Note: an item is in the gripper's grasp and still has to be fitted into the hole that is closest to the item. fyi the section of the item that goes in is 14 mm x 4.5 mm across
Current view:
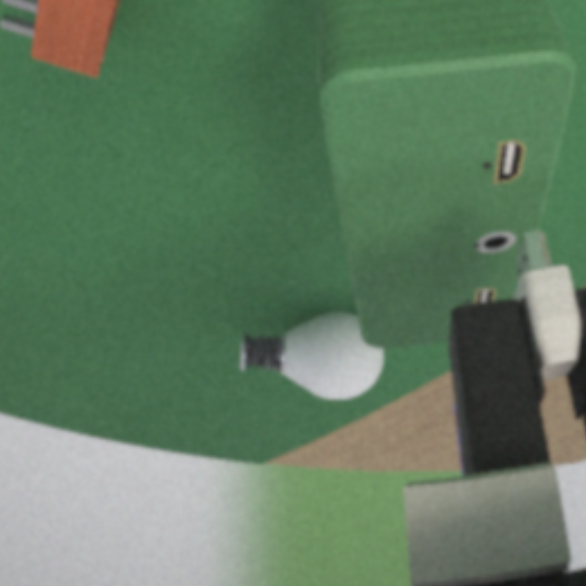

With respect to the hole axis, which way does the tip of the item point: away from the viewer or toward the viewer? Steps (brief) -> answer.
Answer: If it were straight, the item would be seen about 63° from end-on
It's seen about 66° from end-on
Its back end leans 66 - 63 = 3° away from the viewer, so its tip points toward the viewer
Answer: toward

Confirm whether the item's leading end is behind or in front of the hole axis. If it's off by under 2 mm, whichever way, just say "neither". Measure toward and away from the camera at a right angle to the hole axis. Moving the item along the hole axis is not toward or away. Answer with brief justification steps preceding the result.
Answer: Tip at (529, 245), hole at (509, 162)
Gap along the axis ≈ 21.6 mm
Pushed straight in, it lands at (509, 162)
Its miss has a component of 0.0 px toward the viewer
Scale that way ≈ 2.52 px/mm
Offset = 0.0 / 2.52 = 0.0 mm
Answer: neither

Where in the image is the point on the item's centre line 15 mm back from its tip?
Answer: (543, 312)

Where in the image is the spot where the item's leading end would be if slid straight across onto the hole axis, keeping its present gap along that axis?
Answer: (529, 245)
